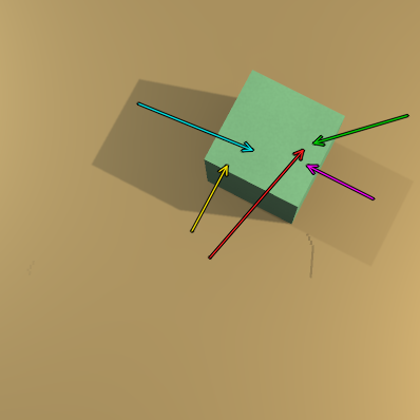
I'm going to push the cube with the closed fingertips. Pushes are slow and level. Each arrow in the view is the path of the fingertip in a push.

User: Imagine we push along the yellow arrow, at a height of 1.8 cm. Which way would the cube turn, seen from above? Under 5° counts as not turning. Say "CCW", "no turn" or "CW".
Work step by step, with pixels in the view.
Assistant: The push goes from (192, 231) to (226, 166).
In the view, it goes mostly up.
The center of mass is at (272, 150). Projected to the push's height, it's at (273, 146).
The push's line passes left of the center of mass.
Pushing up, left of the center of mass, turns it clockwise.
Answer: CW
